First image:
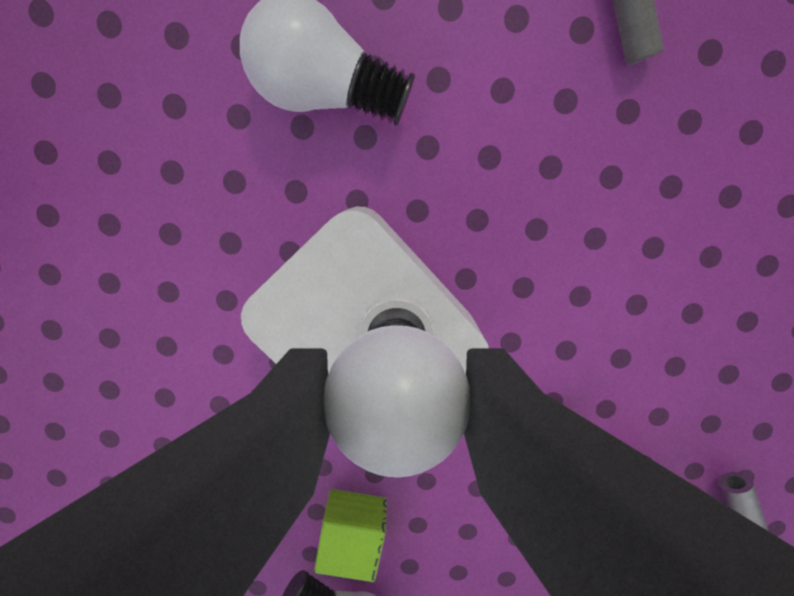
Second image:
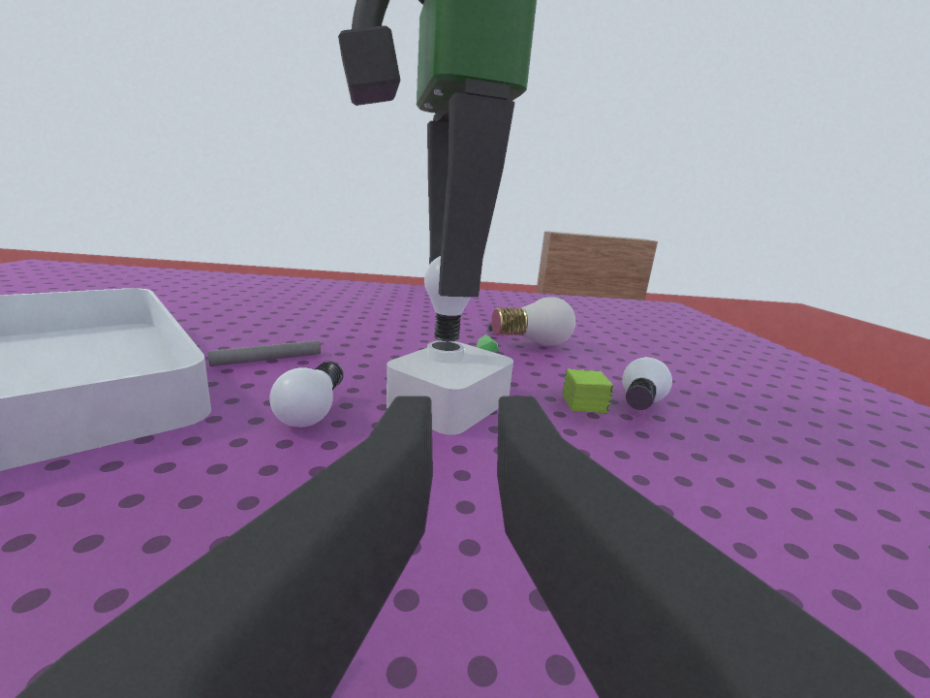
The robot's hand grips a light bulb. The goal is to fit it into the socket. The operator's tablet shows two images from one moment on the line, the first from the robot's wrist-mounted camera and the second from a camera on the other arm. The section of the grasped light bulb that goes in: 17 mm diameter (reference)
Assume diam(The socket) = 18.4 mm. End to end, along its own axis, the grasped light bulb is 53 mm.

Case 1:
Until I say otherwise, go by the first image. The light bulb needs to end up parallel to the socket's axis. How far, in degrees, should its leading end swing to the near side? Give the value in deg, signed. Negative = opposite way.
0
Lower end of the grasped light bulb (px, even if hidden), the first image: (396, 342)
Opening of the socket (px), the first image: (396, 336)
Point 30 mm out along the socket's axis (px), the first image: (396, 375)
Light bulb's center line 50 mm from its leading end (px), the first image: (396, 430)
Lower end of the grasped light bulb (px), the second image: (446, 337)
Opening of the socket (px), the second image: (446, 346)
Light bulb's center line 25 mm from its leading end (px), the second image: (449, 299)
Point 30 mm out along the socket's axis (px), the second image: (449, 300)
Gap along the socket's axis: 6 mm
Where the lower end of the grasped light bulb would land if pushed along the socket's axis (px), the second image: (446, 346)
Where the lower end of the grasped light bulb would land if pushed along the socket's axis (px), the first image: (396, 336)
